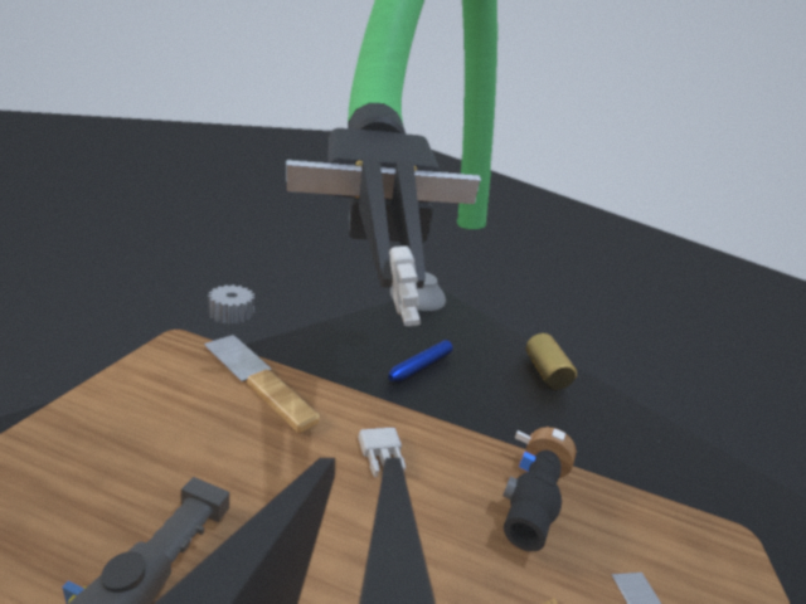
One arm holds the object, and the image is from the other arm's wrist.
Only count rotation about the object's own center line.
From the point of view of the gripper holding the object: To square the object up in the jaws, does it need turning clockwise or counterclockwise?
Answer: Counterclockwise
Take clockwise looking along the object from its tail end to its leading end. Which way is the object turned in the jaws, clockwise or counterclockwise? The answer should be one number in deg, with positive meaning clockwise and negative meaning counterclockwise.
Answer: 9.1
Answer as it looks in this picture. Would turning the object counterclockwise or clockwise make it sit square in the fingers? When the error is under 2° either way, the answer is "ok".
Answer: Clockwise
